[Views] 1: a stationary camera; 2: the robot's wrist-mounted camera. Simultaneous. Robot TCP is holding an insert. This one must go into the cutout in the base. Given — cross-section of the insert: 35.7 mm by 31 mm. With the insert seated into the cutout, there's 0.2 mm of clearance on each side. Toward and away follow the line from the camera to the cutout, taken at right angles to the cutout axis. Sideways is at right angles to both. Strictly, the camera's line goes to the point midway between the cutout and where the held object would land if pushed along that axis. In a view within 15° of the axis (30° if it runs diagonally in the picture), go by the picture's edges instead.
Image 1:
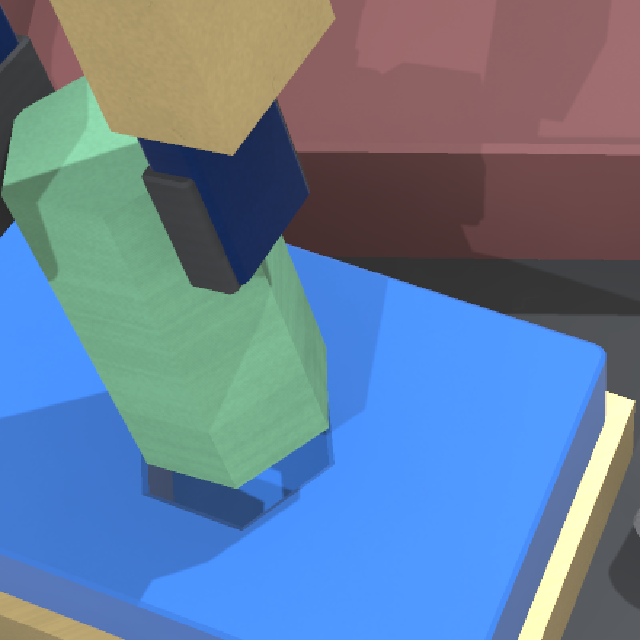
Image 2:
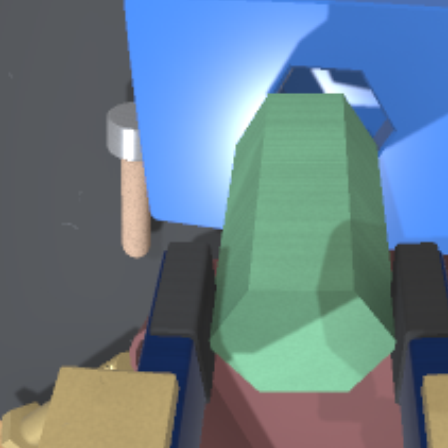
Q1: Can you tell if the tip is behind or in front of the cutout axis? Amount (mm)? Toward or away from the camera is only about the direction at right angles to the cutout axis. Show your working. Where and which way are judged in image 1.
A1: Image 1: tip at (238, 404), cutout at (235, 429)
Image 2: tip at (306, 145), cutout at (325, 125)
Let g be the gap along the axis, d the offset away from image 1's camera, and s the offset to the right in image 1
s ≈ 2.1 mm
In image 1 it looks 3.7 mm out along the axis: 0.47 g + 0.88 d - 0.01 s = 3.7
In image 2 it looks -2.4 mm across the axis (right is positive): 0.93 d - 0.38 s = -2.4
Solving: g = 11.1 mm, d = -1.7 mm
Final answer: In front, 1.7 mm
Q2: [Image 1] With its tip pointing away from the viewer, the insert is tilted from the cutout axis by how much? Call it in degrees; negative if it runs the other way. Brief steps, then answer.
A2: If it were straight, the insert would be seen about 29° from end-on
It's seen about 43° from end-on
Its rear end leans 43 - 29 = 14° away from the viewer, so its tip points toward the viewer
Final answer: -14
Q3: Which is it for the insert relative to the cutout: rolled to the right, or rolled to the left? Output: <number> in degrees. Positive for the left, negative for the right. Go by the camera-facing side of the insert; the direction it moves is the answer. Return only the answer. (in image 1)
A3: 1
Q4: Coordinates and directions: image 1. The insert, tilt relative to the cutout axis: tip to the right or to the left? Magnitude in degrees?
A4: Right, 3°
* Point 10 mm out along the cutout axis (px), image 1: (225, 404)
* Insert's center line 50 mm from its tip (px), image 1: (142, 197)
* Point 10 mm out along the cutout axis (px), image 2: (317, 143)
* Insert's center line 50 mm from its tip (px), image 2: (303, 293)
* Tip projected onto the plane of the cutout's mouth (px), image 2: (315, 125)
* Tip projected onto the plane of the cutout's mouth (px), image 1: (249, 433)
